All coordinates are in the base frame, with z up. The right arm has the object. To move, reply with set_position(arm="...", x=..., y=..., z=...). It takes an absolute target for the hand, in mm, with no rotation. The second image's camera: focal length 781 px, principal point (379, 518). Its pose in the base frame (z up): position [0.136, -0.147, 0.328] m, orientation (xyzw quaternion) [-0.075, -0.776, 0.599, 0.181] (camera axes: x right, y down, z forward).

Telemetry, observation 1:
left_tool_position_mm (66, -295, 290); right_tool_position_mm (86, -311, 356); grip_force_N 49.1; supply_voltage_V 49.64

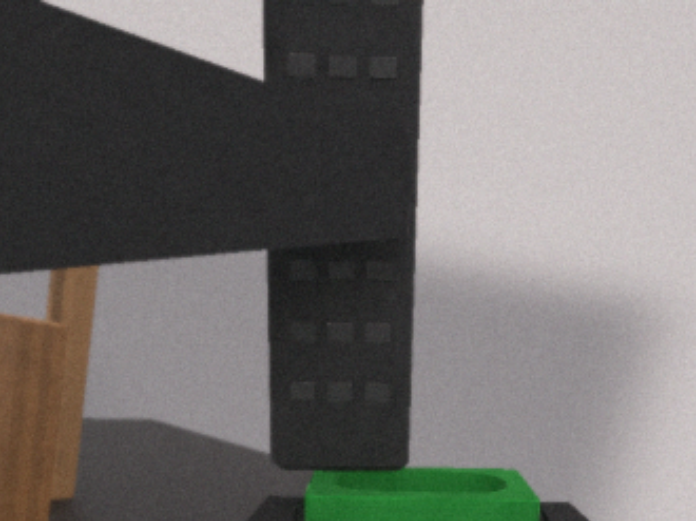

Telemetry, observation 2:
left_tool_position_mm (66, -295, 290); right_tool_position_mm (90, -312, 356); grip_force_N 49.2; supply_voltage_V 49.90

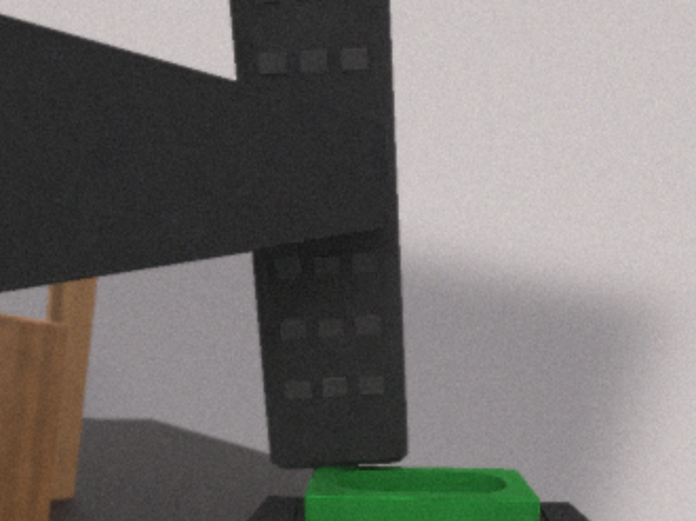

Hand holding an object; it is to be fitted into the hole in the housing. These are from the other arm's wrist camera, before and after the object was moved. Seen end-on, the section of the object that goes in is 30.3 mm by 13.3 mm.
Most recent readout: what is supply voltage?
49.90 V

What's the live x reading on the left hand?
66 mm

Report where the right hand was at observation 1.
(86, -311, 356)
